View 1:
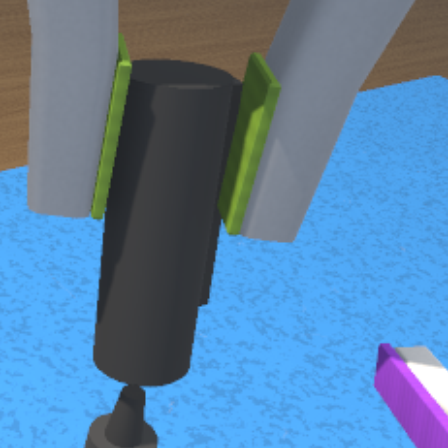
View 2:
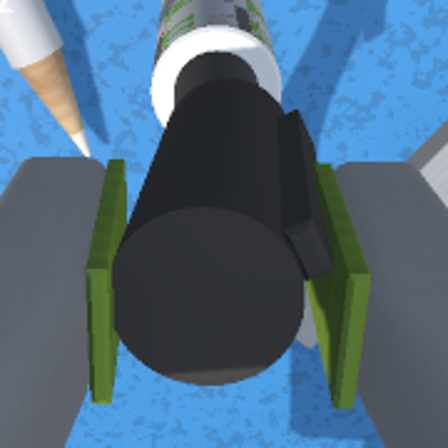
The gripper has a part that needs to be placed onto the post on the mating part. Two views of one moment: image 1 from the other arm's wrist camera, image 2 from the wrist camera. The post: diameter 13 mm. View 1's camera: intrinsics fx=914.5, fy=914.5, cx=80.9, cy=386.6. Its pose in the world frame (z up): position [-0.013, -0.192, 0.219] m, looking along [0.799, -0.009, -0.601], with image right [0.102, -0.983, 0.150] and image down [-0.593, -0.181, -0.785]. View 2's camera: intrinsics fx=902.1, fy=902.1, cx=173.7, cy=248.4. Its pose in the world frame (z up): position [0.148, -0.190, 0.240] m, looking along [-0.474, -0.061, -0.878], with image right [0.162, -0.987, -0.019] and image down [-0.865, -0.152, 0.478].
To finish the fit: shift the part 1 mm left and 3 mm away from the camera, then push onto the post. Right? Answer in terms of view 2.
No. Swing the part's rear end 3.8° right and 5.9° away from the camera, pivoting on its leading end. Then make that move, and guide it straight on.
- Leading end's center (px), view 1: [141, 361]
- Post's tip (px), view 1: [133, 391]
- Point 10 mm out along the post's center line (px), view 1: [145, 340]
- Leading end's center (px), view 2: [227, 139]
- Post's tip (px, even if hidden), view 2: [220, 150]
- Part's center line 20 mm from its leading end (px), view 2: [220, 193]
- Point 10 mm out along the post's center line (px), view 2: [222, 182]
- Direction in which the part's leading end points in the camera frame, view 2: [0.10, -0.39, 0.92]
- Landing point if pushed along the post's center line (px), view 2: [226, 128]
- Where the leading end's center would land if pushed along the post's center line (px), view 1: [136, 380]
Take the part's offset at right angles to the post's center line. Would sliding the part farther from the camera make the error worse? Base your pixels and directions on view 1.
Yes
